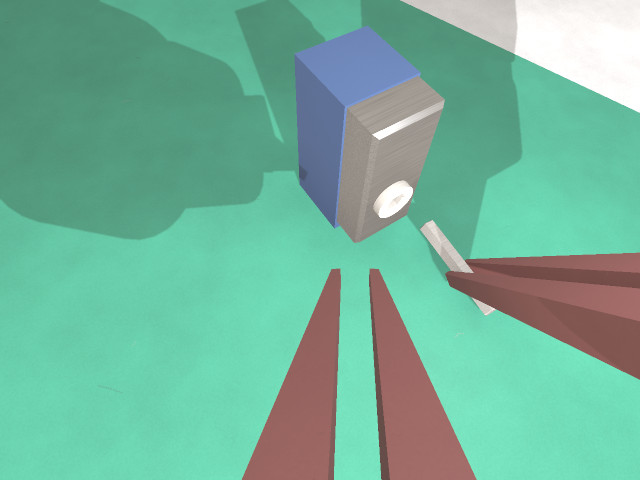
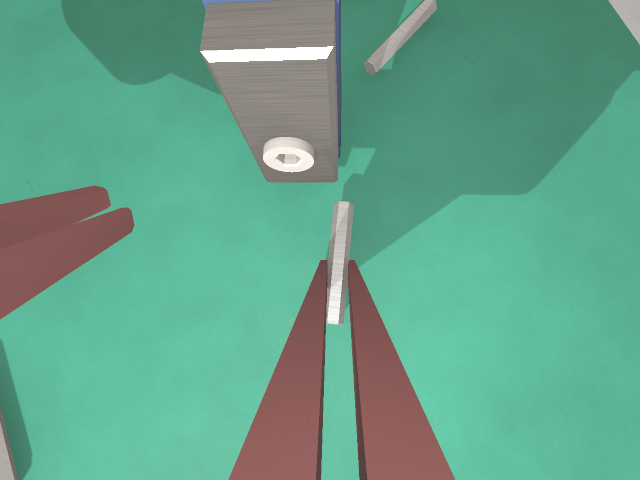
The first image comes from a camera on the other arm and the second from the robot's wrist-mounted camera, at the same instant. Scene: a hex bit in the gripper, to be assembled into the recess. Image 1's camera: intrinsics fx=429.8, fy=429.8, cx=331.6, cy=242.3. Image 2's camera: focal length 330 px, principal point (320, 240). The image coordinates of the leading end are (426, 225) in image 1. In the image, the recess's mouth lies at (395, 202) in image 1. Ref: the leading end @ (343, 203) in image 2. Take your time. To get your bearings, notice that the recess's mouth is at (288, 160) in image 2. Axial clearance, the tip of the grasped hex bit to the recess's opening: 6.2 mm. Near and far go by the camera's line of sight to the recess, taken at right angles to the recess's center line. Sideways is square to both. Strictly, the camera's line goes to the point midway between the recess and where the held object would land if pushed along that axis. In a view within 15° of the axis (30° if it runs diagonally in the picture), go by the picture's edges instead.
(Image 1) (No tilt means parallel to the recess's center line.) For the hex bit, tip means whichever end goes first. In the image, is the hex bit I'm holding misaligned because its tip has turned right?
Yes
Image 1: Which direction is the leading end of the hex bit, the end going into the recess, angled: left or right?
right
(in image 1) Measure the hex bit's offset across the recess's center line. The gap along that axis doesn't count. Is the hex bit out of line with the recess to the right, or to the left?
right
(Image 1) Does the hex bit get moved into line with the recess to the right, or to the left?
left
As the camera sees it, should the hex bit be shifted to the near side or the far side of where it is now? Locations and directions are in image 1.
the near side
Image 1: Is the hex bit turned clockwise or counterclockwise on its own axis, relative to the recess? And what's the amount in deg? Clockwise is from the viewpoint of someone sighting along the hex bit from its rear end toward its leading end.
Clockwise, 1 degree
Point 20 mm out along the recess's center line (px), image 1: (425, 235)
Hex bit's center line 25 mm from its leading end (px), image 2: (338, 258)
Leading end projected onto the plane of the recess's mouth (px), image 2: (344, 190)
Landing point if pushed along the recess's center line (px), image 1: (418, 216)
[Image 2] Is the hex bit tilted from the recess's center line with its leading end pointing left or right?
Right
